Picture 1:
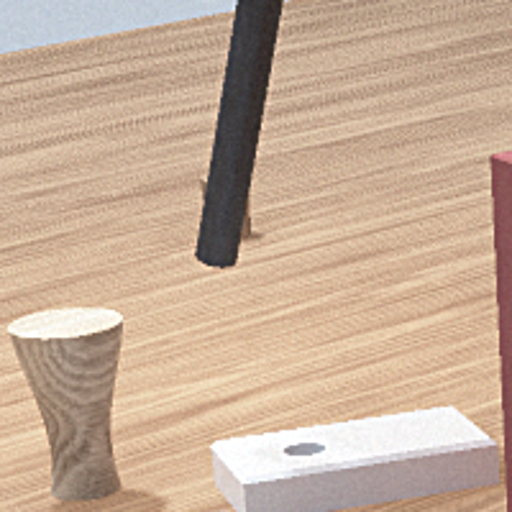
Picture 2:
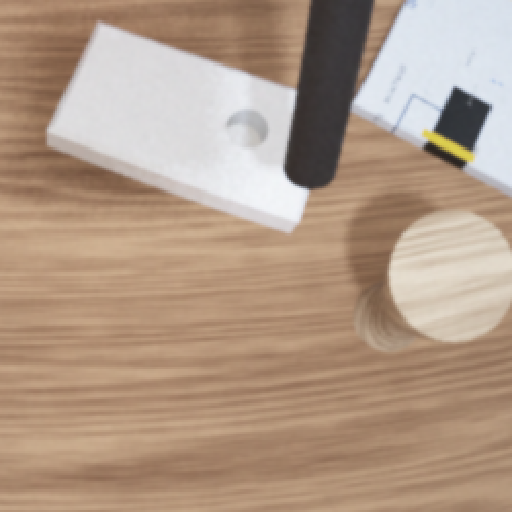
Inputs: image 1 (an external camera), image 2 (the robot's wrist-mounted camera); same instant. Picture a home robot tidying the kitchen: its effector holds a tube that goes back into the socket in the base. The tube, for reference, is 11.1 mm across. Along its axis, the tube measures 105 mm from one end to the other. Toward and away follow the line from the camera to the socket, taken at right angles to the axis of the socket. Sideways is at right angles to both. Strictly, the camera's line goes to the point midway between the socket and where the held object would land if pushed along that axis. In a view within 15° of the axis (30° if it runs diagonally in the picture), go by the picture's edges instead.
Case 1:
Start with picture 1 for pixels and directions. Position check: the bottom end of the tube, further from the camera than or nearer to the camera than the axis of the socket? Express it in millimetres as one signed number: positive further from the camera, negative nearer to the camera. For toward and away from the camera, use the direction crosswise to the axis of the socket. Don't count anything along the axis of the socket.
+21.3
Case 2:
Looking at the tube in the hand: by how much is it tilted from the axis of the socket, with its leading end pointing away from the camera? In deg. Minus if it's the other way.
+16
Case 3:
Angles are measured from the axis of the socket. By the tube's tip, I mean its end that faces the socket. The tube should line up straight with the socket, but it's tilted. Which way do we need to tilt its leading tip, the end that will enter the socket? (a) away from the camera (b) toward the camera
b
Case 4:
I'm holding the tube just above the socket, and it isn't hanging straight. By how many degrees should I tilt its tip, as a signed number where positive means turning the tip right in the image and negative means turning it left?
14°
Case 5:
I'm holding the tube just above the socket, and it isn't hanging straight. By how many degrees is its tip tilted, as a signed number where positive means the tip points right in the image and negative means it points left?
-14°
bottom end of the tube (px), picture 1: (216, 257)
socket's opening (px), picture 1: (304, 449)
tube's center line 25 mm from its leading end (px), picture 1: (231, 169)
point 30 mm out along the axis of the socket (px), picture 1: (294, 336)
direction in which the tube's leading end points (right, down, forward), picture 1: [-0.21, 0.74, 0.63]
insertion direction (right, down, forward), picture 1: [0.06, 0.90, 0.44]
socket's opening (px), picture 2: (247, 128)
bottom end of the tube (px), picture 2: (309, 169)
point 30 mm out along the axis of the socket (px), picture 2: (269, 80)
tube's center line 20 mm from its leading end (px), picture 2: (323, 101)
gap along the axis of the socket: 46.9 mm
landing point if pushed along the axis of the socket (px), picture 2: (264, 231)
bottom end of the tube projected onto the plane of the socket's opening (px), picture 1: (233, 431)
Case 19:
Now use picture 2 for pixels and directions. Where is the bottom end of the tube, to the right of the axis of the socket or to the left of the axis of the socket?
right
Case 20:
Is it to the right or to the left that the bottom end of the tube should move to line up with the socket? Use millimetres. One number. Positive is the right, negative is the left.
-17.2
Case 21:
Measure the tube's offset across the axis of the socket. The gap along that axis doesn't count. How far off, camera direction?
22.2 mm too close to the camera.
